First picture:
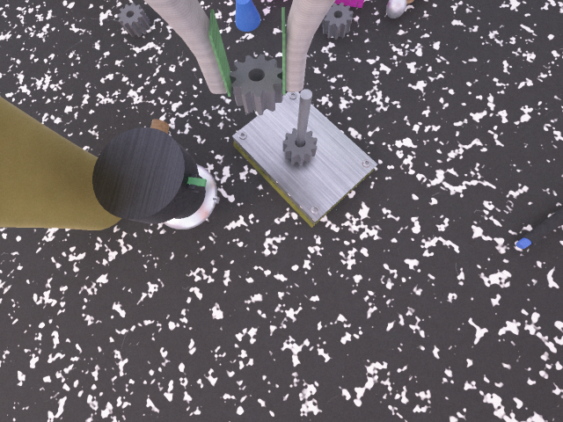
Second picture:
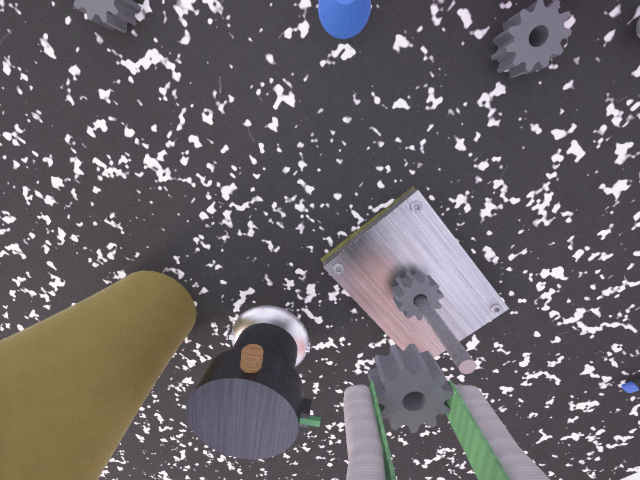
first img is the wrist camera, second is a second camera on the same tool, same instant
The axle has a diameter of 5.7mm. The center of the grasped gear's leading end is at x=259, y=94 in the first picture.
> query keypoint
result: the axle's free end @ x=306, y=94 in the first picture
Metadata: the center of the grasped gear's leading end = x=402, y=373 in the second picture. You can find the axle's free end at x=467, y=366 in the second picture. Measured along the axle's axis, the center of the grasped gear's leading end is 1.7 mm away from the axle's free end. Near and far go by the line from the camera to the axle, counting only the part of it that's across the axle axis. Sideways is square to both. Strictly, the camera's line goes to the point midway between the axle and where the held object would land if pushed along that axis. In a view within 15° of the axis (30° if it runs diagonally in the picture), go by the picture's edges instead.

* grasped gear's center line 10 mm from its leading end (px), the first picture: x=256, y=76
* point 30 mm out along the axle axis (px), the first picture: x=313, y=31
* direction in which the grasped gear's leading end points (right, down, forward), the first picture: [0.00, 0.29, 0.96]
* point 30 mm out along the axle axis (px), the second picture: x=539, y=467
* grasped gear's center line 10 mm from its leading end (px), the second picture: x=413, y=398
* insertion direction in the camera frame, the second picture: [0.00, -0.29, 0.96]
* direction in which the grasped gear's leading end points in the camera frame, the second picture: [-0.01, -0.24, 0.97]
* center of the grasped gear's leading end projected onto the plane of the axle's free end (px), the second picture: x=400, y=369
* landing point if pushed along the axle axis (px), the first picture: x=259, y=97
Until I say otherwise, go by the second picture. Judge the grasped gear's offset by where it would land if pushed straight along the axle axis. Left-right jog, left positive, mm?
-19.6 mm
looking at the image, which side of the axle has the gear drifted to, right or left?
left
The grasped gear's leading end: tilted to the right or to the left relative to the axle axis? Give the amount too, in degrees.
2° left
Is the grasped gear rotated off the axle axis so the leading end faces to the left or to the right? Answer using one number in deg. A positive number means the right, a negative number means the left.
-2
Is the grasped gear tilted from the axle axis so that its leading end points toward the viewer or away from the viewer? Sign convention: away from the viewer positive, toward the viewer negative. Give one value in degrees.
2
